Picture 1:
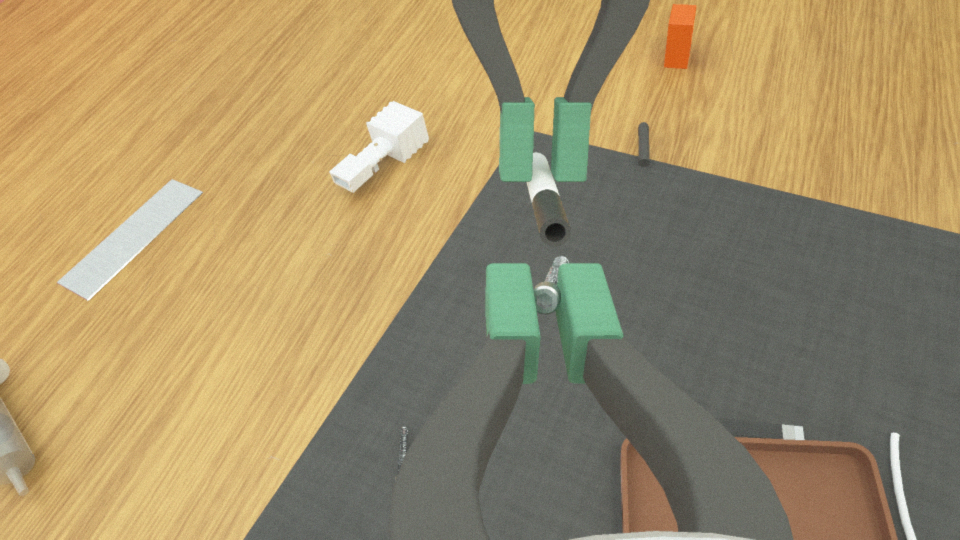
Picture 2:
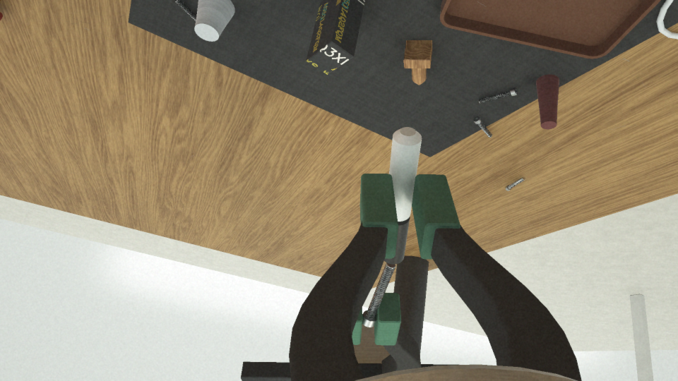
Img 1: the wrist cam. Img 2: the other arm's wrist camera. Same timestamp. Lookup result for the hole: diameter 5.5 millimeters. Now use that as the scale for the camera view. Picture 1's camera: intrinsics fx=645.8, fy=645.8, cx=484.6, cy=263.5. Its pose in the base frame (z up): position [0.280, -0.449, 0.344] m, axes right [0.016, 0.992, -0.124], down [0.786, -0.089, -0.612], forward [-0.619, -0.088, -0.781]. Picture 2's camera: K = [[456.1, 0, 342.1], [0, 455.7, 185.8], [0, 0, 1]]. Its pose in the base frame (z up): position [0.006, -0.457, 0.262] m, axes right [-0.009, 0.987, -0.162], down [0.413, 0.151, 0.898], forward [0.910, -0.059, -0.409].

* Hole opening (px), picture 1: (555, 232)
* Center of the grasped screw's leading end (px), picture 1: (561, 263)
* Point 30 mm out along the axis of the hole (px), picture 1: (572, 290)
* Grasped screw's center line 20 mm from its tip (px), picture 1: (551, 285)
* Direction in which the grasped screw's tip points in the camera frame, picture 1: [0.22, -0.25, 0.94]
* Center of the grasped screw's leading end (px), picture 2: (391, 264)
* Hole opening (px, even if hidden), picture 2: (392, 255)
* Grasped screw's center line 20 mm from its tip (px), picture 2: (375, 302)
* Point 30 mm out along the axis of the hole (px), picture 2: (386, 302)
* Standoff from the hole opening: 10.1 mm
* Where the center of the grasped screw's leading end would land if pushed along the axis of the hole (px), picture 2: (393, 247)
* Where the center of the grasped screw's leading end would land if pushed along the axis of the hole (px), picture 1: (556, 245)
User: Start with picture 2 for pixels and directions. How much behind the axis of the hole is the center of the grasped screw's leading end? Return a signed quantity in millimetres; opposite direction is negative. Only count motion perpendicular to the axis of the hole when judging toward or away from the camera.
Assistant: +3.8
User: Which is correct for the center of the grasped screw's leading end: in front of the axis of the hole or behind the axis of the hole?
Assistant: Behind
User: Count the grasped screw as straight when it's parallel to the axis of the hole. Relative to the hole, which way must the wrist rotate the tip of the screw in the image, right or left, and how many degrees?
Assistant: Left, 12 degrees
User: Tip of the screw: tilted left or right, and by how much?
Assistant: Right by 12°
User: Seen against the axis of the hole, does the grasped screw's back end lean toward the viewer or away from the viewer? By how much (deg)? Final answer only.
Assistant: 16° toward
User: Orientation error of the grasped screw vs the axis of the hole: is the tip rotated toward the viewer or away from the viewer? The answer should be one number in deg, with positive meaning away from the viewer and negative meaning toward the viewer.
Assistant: +16
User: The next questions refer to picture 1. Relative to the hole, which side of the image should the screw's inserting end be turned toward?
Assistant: Left
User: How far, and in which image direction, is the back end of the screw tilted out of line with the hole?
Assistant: 10° to the left
